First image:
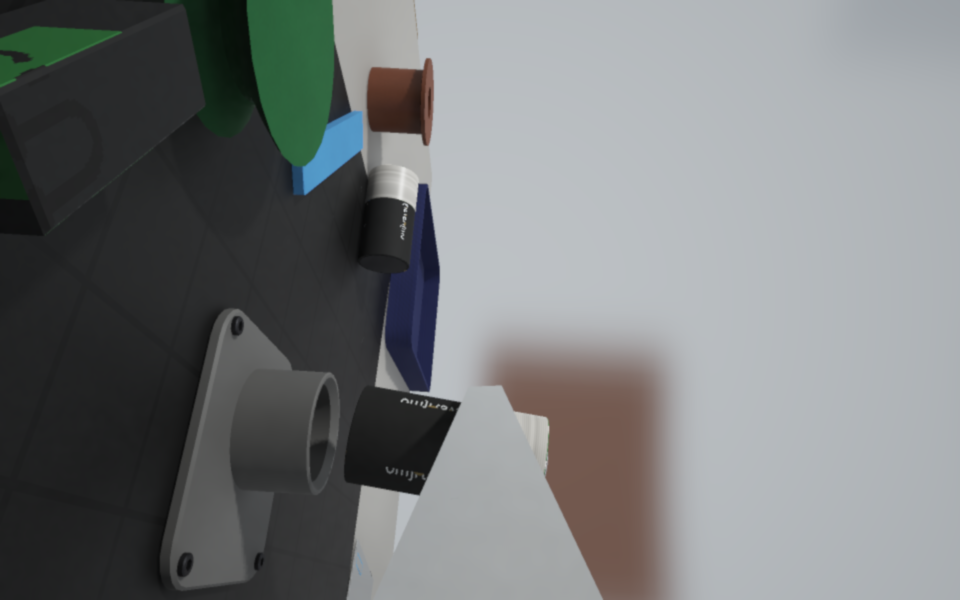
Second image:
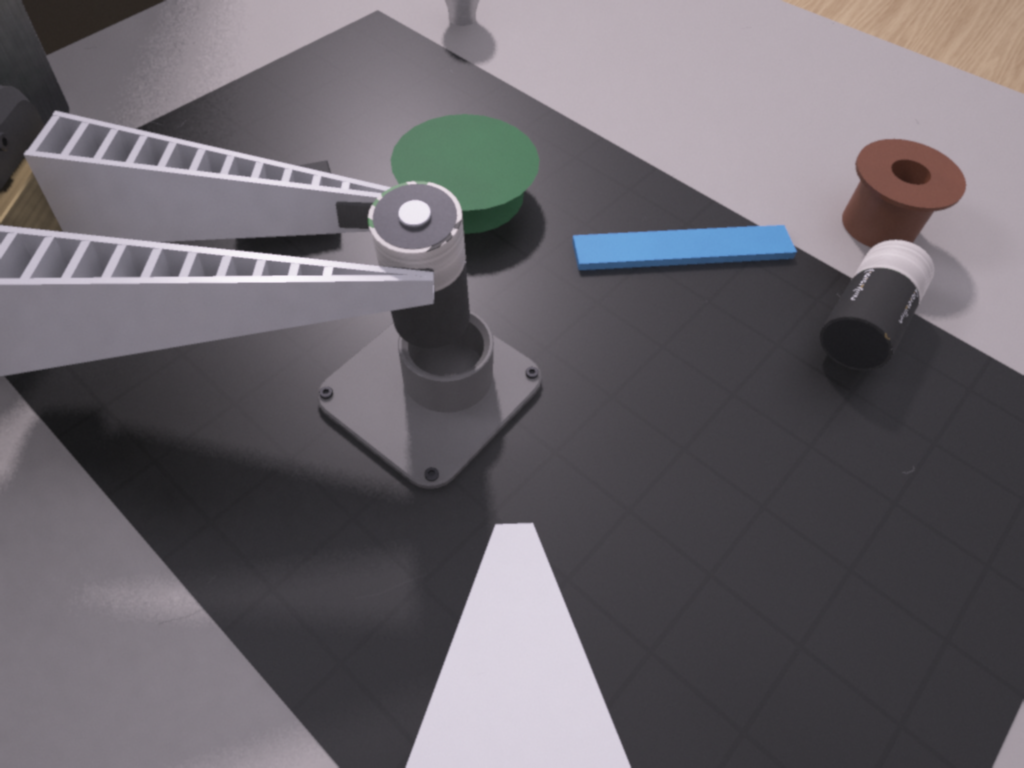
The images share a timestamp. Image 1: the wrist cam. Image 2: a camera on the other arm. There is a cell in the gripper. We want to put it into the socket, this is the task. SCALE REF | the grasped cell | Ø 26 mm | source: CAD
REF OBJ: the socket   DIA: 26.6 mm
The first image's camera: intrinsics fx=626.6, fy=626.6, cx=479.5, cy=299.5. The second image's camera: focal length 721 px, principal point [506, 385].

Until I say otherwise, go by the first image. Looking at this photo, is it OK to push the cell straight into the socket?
No. Tilt the cell's back end 6° toward the top of the picture, pivoting on its leading end. Move the cell 5.6 mm to the far side. Then slide it straight in.
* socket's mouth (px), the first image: [325, 432]
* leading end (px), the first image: [356, 432]
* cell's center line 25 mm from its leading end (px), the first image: [448, 449]
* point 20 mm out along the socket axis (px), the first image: [397, 437]
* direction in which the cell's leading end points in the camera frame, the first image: [-0.98, -0.18, 0.01]
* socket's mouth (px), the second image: [445, 341]
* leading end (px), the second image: [431, 316]
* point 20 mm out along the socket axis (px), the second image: [443, 303]
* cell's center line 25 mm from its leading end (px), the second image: [424, 270]
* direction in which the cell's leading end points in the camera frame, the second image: [0.00, 0.47, 0.88]
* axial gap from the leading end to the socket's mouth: 9.8 mm
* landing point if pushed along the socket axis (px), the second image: [433, 334]
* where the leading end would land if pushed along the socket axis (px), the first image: [320, 430]
